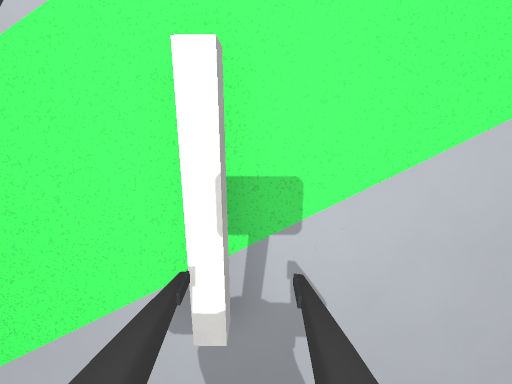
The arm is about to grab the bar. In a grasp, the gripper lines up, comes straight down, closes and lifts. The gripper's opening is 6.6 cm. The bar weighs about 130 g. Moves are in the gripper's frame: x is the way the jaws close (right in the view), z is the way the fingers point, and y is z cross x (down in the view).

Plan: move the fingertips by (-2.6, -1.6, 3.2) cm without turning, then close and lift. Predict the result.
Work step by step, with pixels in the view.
Open fingertips: (164, 231) and (254, 233)
Their height above the table: 1.1 cm
Way in: clear.
The fingers overlap it by 1.6 cm from their tips.
Width at the pads: 2.4 cm
Once gripped, the pads press on it head-on.
Weight: about 130 g
Center of mass: (206, 208), 2.0 cm horizontally from the middle of where it's gripped
The pads can hold that.
Answer: It's held firmly, and lifts cleanly.

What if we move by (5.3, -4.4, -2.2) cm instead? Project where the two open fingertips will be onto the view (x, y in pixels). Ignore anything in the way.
(276, 227) and (404, 230)

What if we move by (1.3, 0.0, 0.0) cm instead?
(210, 276) and (313, 278)
